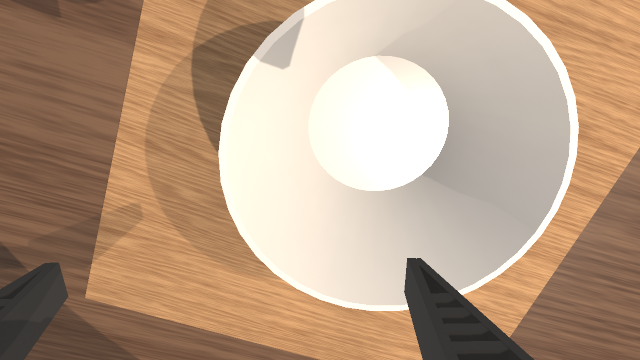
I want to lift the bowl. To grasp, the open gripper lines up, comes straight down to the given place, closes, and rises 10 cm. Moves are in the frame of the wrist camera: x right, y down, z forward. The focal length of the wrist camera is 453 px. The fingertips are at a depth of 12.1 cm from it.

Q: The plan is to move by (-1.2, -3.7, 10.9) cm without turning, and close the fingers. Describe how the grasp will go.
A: It swings in the fingers, since they grip too far from its center of mass.

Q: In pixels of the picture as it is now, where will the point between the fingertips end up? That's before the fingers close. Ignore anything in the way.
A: (252, 158)

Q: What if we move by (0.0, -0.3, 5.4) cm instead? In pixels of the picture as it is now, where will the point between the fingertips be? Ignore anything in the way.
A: (261, 240)
